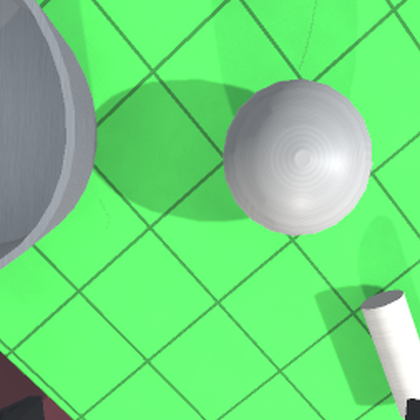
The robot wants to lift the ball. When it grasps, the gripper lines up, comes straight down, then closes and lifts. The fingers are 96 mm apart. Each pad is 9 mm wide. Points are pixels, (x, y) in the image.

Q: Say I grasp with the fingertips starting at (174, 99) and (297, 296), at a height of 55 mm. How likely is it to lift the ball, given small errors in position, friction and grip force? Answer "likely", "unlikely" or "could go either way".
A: unlikely
